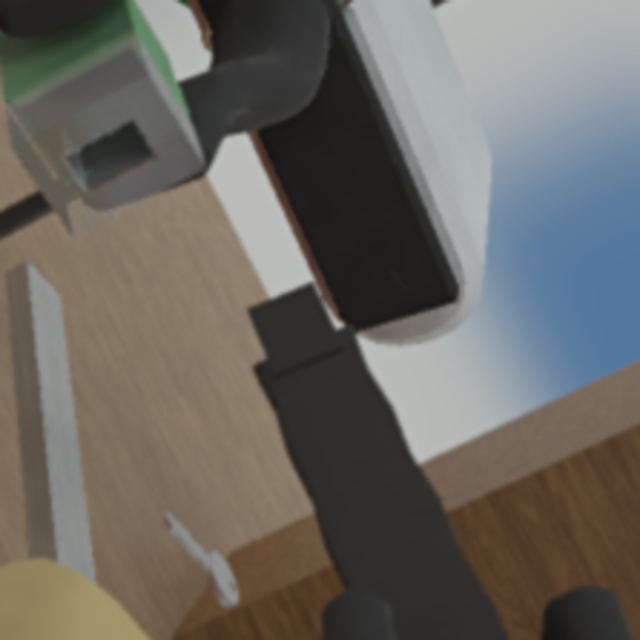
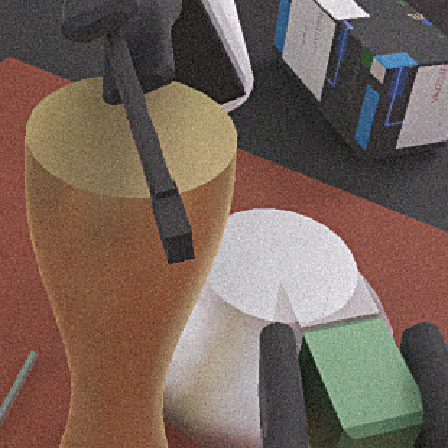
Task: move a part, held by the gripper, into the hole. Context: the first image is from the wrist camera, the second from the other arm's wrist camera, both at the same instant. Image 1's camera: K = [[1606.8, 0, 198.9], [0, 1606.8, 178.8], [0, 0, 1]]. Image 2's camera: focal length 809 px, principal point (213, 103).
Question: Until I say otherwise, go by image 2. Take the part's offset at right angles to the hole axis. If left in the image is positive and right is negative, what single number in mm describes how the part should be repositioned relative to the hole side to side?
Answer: -15.1 mm

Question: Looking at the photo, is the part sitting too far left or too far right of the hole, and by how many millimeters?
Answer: Too far left, 15.1 mm

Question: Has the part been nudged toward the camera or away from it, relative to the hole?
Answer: Toward it

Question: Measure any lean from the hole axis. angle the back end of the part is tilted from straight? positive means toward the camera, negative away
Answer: +2.8°
